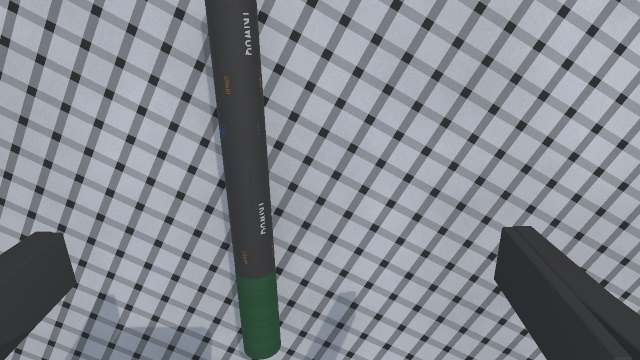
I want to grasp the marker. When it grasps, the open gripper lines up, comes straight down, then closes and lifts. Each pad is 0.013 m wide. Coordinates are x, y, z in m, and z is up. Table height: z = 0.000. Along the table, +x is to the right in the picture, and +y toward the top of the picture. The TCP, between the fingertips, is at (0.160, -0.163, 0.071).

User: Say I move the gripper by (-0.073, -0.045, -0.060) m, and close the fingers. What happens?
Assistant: A finger hits the marker on the way in.
